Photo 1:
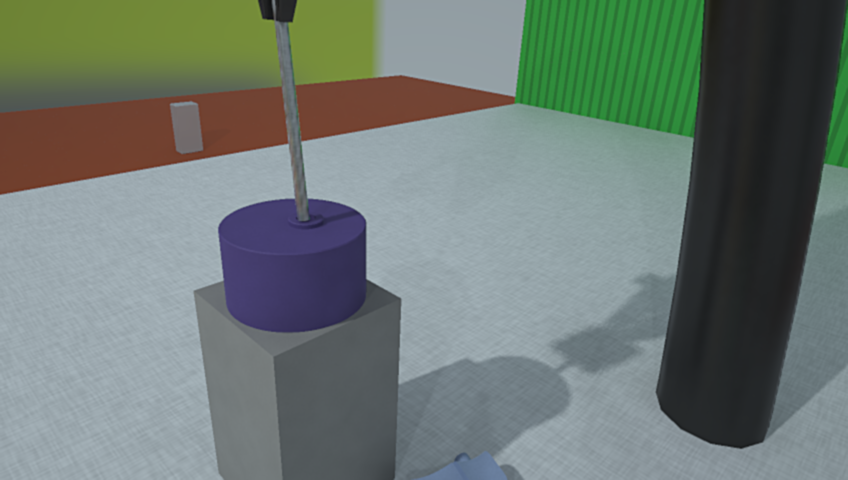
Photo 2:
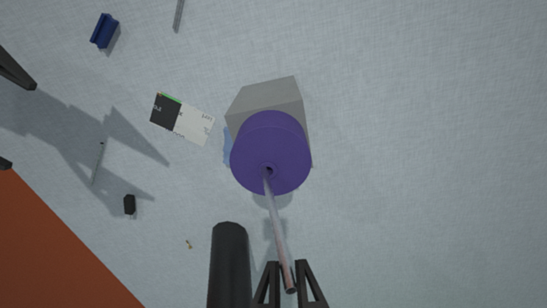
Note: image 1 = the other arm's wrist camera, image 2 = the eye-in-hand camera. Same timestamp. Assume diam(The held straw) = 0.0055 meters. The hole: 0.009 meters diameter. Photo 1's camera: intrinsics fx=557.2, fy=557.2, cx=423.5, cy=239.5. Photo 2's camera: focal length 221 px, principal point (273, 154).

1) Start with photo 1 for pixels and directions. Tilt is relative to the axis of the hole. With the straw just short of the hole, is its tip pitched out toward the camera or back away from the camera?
Out toward the camera
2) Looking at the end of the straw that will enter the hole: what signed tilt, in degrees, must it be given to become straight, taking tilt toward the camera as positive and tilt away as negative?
-9°
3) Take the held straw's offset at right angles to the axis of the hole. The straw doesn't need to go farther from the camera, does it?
Yes, it does.
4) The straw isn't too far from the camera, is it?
No, it isn't.
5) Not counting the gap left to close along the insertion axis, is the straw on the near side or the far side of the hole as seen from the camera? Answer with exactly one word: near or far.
near
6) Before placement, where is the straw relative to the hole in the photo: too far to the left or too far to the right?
It's too far to the left.
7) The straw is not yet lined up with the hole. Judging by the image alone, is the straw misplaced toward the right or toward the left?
Toward the left
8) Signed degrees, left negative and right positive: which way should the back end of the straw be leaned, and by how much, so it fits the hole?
+4°
